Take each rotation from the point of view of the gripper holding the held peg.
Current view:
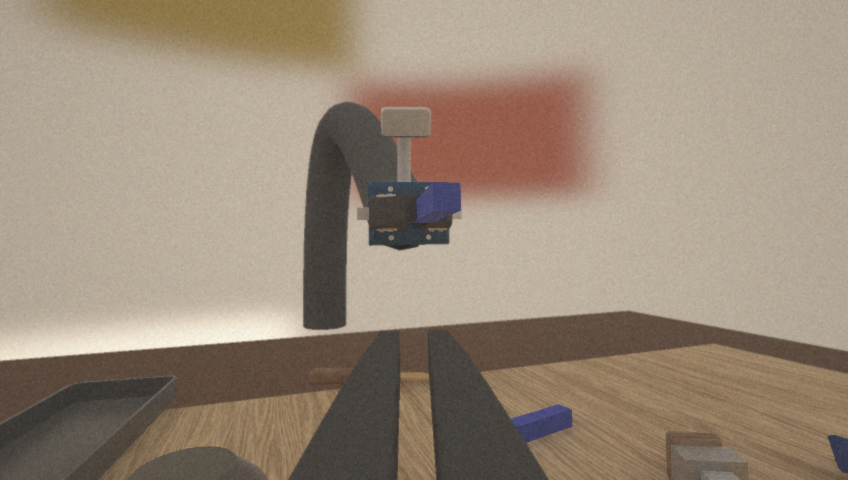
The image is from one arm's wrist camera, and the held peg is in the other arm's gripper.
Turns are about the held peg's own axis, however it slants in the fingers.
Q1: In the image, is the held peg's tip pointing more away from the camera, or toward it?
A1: toward
